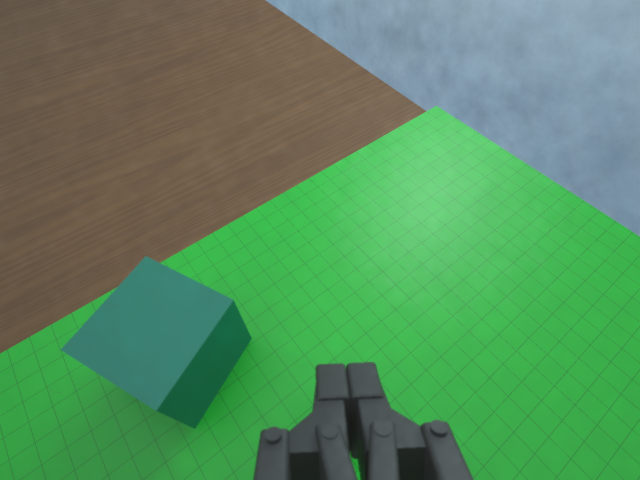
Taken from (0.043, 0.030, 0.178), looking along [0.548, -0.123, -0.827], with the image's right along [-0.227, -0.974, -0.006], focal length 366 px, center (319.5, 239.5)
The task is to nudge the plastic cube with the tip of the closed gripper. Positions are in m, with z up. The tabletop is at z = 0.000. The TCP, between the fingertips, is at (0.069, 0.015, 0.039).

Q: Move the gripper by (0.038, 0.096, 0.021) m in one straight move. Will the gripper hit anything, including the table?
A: Yes.

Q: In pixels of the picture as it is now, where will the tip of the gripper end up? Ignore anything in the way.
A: (41, 330)

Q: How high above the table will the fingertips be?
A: 0.061 m
